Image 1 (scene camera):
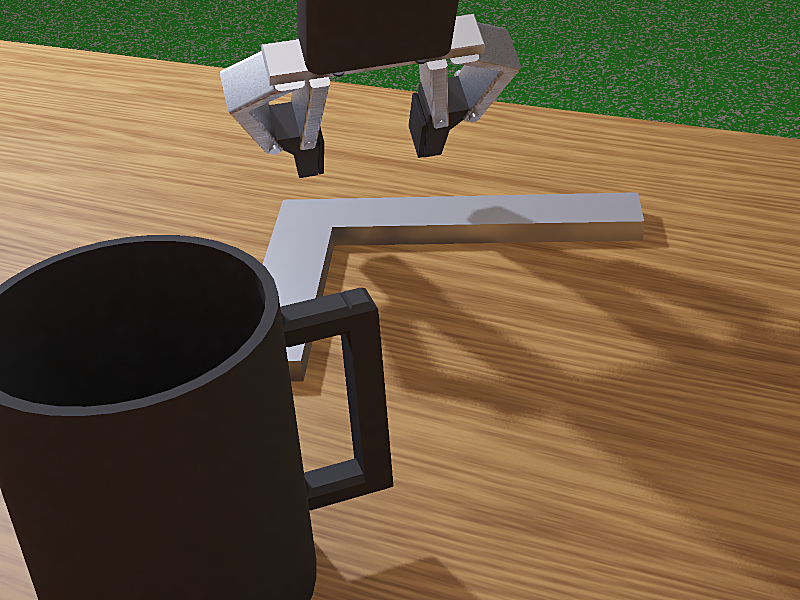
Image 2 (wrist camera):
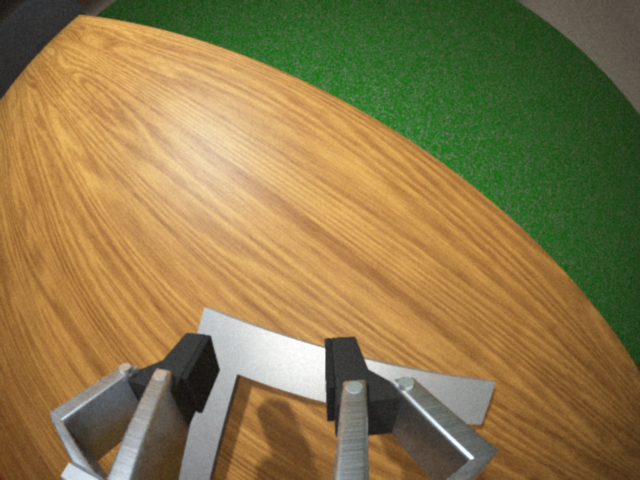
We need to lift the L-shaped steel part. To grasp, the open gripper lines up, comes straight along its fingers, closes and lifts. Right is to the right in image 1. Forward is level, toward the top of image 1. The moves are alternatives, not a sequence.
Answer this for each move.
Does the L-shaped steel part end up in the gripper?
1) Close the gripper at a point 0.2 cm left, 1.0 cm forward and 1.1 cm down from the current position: No
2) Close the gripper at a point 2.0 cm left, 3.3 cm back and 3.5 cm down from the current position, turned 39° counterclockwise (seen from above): No
